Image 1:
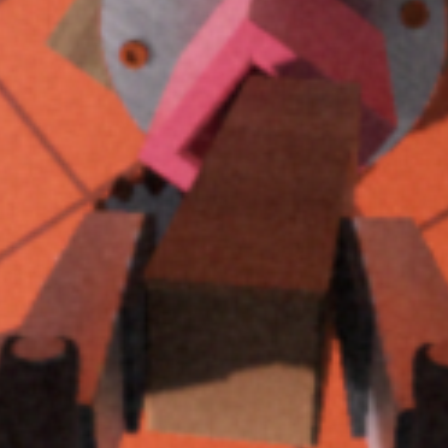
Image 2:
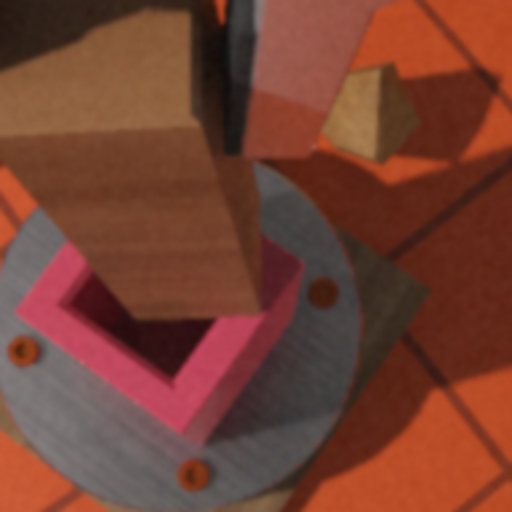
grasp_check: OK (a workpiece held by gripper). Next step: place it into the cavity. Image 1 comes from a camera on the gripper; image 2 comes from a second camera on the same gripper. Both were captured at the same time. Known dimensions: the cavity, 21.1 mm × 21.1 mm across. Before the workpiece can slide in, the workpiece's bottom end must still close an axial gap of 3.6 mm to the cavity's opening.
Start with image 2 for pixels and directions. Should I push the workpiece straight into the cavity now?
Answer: No. Swing the workpiece's back end 4.1 degrees right and 3.0 degrees down in the image, pivoting on its leading end. Turn it 35.9 degrees clockwise, as seen from its back end. Shift the workpiece 7 mm left and 4 mm down in the image. Then slide it straight in.

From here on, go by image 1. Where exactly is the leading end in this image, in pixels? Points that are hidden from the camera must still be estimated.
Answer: (303, 131)

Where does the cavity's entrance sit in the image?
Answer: (266, 143)

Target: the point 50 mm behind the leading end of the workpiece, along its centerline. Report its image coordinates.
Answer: (267, 250)

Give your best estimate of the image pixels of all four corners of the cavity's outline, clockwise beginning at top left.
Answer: (253, 64), (349, 134), (277, 218), (184, 152)

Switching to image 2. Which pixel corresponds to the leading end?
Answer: (199, 258)

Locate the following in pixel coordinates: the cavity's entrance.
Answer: (158, 287)

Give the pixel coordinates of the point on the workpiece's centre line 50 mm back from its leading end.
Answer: (147, 147)

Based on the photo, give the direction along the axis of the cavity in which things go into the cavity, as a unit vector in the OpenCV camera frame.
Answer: [0.06, 0.24, 0.97]

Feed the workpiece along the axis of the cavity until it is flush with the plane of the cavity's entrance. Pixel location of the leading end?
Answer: (200, 263)

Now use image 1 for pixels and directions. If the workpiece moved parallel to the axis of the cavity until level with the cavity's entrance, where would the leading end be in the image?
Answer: (304, 124)
